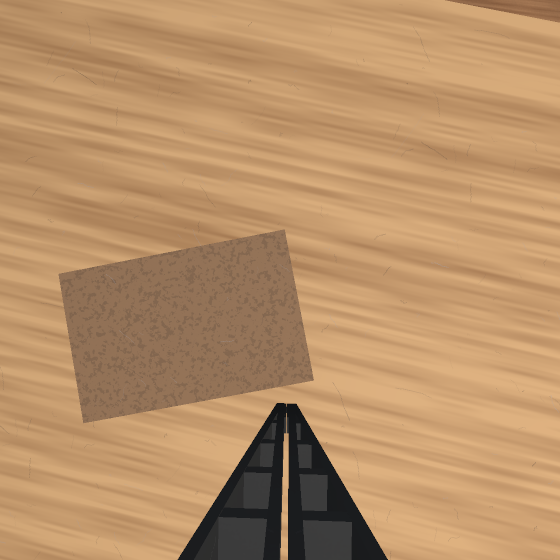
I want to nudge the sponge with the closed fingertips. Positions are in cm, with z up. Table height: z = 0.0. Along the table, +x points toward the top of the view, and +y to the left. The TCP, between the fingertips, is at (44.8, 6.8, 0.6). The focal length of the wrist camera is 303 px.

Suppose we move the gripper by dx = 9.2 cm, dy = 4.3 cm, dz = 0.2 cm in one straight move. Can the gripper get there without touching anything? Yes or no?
No

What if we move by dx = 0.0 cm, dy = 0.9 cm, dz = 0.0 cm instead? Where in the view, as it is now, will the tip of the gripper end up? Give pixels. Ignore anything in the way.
(269, 410)

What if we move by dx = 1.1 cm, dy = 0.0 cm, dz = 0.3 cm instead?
(286, 390)

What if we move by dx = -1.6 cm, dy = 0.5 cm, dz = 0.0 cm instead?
(275, 442)

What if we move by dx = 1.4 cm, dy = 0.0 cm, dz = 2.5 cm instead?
(286, 401)

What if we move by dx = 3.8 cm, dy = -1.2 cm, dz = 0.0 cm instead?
(311, 332)
